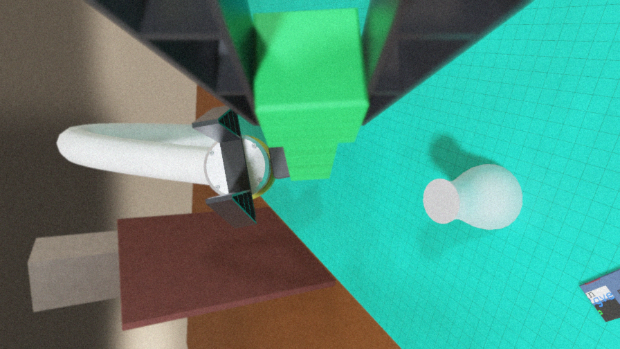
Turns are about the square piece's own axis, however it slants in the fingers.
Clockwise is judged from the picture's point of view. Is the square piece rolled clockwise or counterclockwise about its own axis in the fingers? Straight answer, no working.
Counterclockwise

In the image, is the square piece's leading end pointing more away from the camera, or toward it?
Away
